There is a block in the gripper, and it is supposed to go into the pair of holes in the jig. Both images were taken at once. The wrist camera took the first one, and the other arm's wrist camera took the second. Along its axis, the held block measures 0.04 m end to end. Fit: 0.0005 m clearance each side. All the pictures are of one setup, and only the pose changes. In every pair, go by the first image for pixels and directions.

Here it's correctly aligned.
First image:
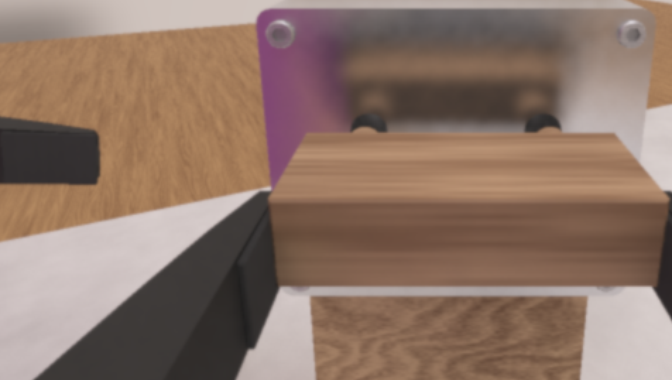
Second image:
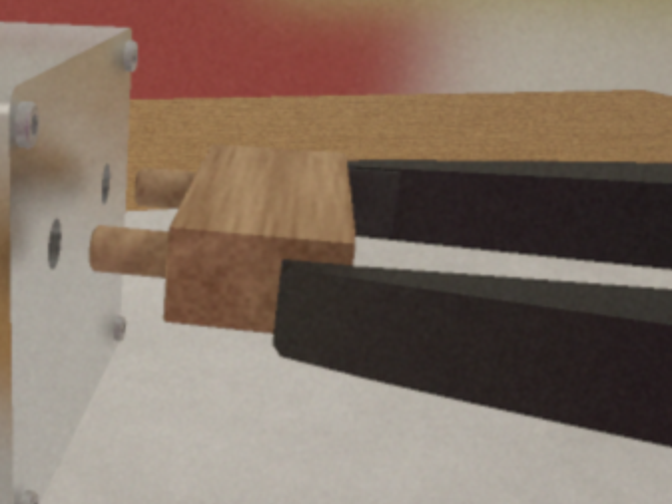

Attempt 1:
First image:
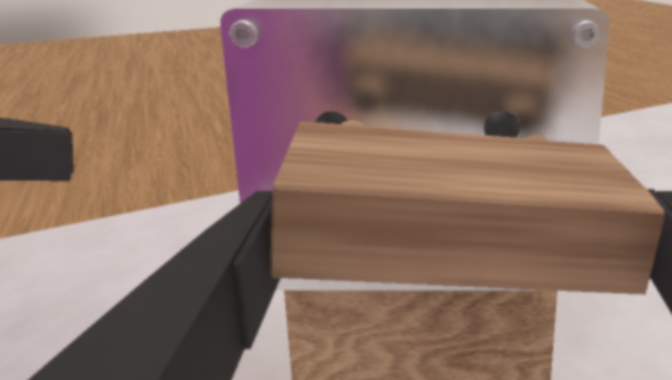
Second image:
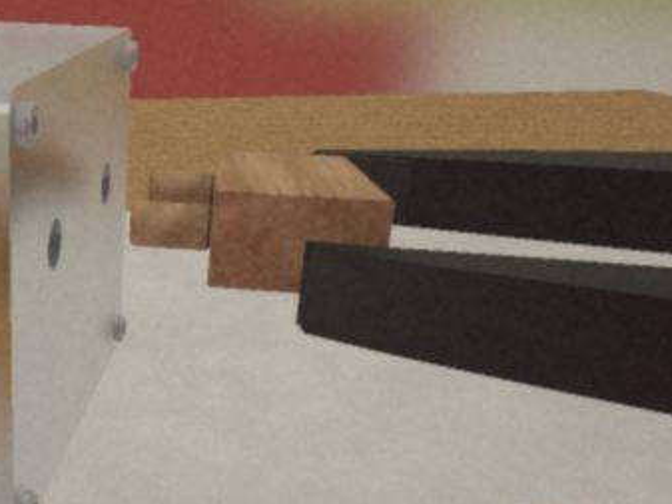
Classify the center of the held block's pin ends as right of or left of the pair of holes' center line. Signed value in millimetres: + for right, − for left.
6.4
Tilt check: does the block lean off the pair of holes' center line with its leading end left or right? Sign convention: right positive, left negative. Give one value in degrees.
-5
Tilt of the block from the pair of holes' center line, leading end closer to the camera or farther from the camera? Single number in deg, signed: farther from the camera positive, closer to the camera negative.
0
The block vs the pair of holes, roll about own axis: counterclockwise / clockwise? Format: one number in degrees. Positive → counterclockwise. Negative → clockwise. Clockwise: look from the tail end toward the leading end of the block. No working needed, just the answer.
-6
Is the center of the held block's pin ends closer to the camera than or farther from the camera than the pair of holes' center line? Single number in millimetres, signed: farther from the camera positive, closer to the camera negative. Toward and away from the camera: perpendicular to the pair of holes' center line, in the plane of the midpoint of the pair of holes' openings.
-0.5
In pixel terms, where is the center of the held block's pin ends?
[444, 142]
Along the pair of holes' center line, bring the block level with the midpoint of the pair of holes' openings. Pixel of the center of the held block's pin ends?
[443, 126]

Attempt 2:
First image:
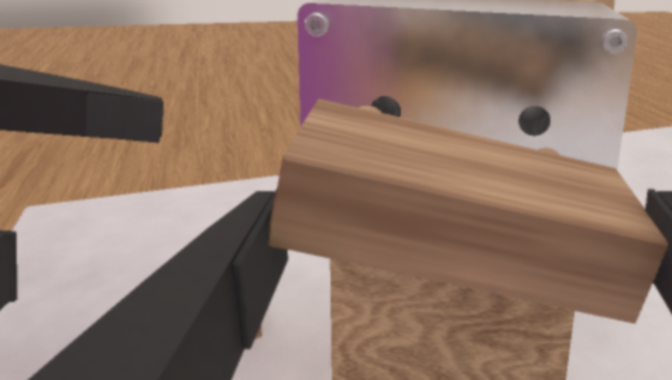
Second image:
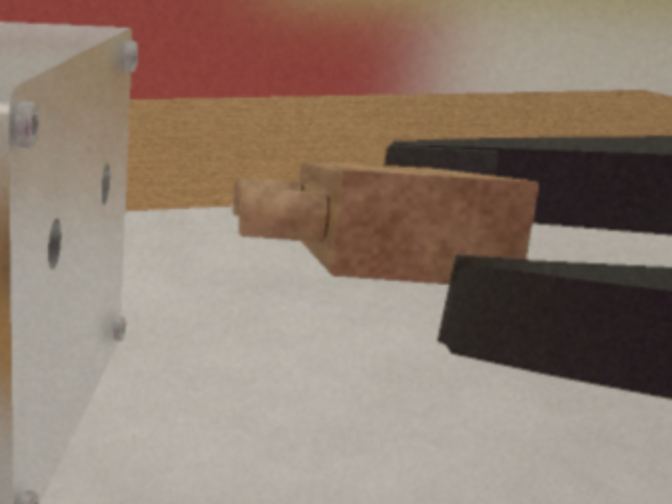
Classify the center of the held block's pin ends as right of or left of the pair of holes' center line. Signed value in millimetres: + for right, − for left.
0.3
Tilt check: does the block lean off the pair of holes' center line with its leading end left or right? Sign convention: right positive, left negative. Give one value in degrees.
-5
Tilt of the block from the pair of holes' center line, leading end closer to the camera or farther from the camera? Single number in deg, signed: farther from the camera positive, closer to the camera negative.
0
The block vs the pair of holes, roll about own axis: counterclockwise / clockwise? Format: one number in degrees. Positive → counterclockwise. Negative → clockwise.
-12
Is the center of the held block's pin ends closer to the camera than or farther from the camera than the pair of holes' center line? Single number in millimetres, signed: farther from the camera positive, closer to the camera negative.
-3.7
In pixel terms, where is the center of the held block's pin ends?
[457, 142]
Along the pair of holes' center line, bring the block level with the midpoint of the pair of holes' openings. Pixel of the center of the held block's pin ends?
[462, 103]

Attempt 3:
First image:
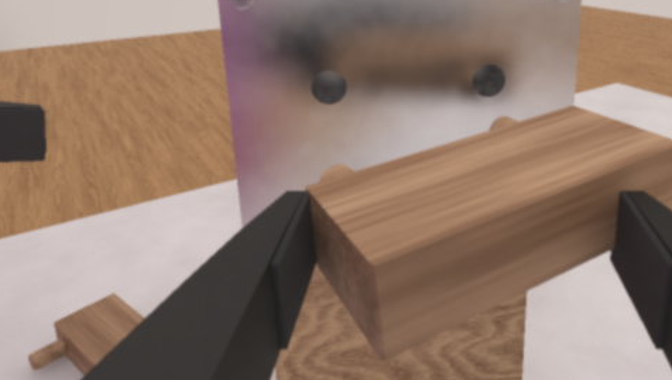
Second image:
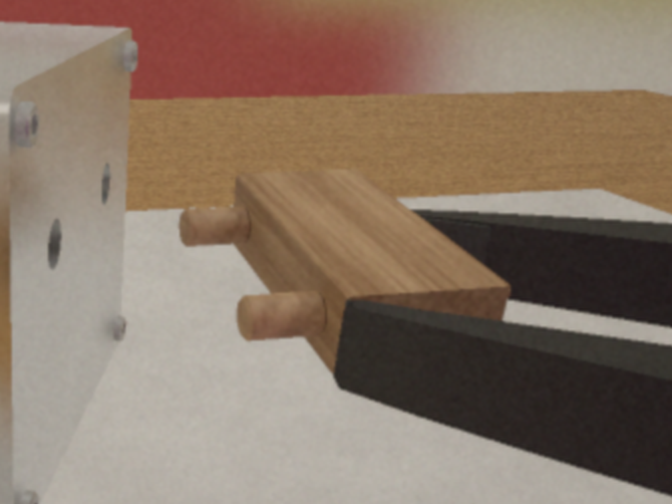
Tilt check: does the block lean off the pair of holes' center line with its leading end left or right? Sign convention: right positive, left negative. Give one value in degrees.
-21
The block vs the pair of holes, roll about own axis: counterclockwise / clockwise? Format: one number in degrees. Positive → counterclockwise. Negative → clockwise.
4
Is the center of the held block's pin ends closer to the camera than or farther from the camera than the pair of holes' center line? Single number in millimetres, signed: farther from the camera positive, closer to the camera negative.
8.5
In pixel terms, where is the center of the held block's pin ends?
[424, 154]
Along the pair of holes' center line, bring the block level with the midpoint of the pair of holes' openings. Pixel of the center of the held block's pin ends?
[412, 117]
